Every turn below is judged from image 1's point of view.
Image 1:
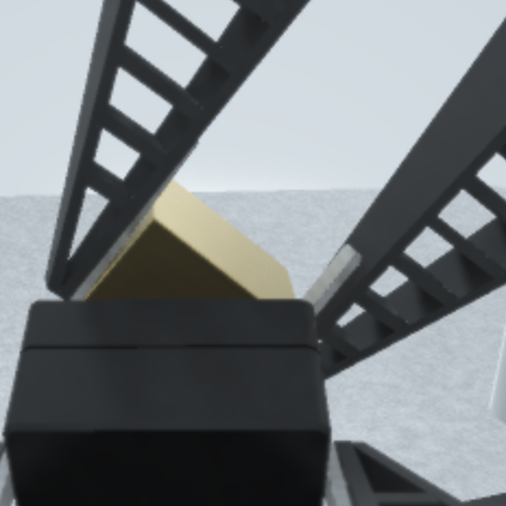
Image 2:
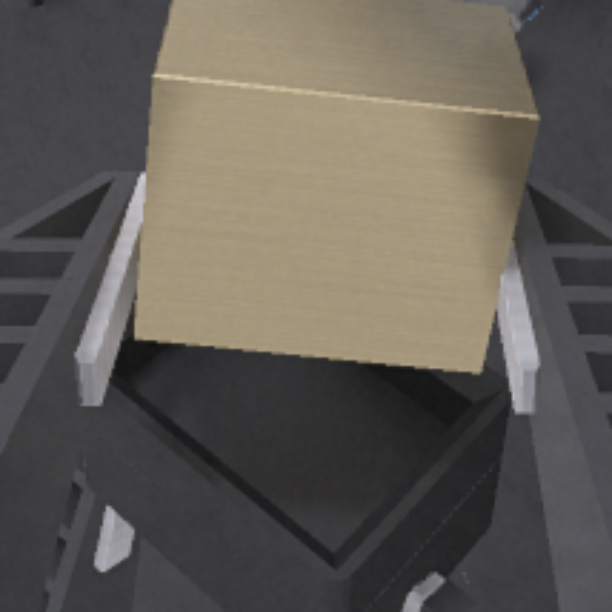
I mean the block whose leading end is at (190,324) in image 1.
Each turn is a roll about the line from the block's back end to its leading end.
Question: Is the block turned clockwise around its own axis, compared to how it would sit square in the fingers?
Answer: Yes
